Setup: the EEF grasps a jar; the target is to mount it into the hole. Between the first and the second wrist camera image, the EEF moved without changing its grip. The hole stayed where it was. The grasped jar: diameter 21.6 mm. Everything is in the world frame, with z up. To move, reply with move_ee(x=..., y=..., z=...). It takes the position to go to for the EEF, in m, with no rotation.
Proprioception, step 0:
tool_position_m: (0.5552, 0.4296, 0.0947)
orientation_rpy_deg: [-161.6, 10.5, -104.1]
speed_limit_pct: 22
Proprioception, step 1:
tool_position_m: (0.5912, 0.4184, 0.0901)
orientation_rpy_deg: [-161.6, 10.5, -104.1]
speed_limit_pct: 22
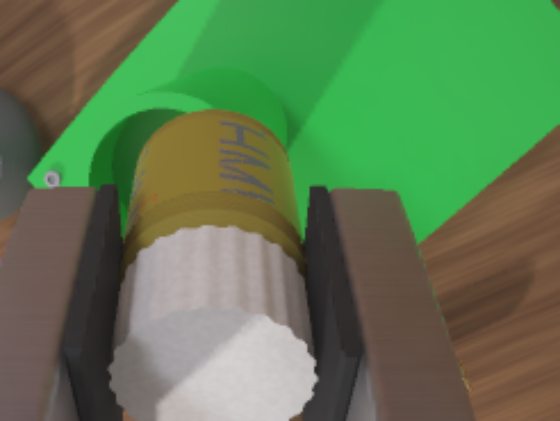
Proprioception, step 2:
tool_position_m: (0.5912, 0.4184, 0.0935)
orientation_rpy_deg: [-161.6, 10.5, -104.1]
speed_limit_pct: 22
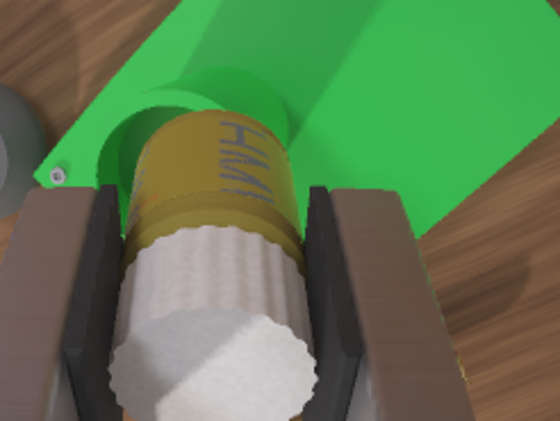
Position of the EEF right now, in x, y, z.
(0.5912, 0.4184, 0.0935)

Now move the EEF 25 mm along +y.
move_ee(x=0.5912, y=0.4434, z=0.0935)
